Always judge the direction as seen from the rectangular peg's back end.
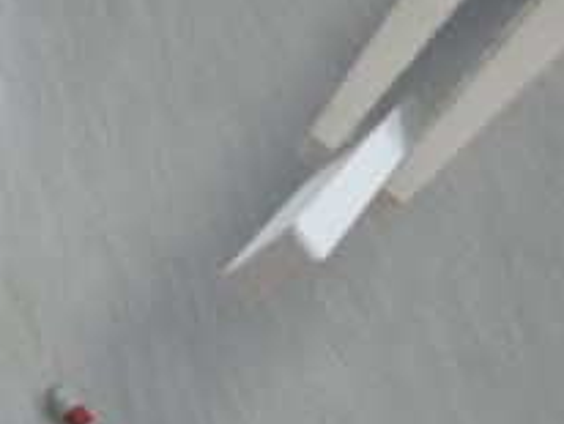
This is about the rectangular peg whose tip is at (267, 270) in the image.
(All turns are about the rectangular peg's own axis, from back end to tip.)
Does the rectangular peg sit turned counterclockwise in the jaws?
Yes
